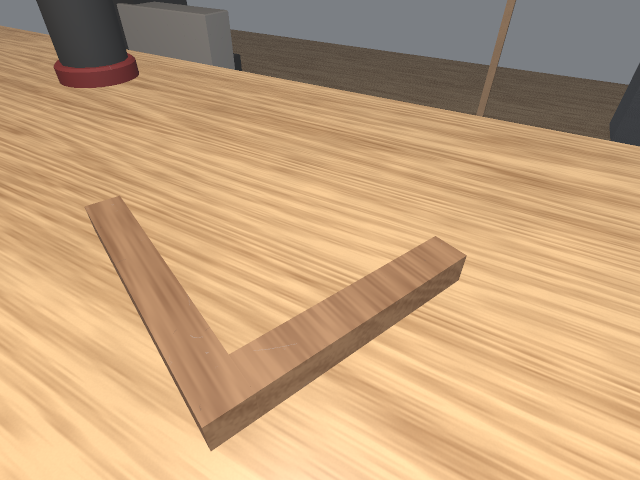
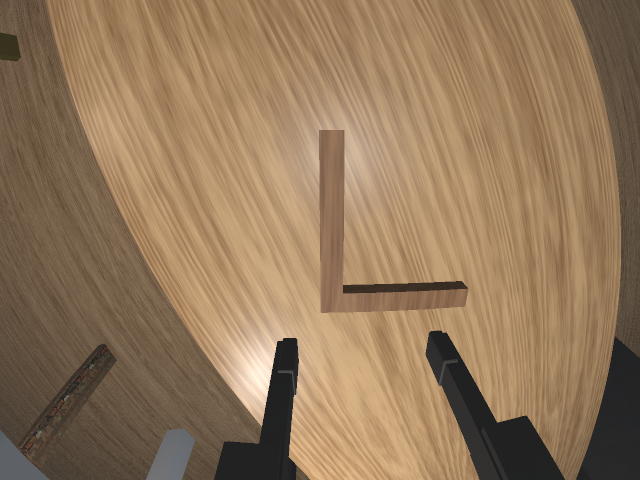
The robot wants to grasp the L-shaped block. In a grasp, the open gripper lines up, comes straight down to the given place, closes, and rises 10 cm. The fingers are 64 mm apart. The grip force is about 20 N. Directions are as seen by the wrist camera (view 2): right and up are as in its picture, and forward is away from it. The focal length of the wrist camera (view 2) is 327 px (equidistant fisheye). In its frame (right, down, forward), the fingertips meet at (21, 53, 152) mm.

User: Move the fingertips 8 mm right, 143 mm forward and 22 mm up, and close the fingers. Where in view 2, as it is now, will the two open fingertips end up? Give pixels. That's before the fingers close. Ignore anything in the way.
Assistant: (317, 274) and (386, 272)

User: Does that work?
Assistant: Yes

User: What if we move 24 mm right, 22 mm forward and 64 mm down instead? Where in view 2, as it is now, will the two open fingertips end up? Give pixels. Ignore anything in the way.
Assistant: (341, 433) and (442, 423)

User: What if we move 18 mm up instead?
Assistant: (297, 314) and (428, 308)

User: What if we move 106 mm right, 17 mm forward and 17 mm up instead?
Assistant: (486, 302) and (565, 293)

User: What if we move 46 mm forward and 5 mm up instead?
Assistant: (302, 318) and (404, 314)
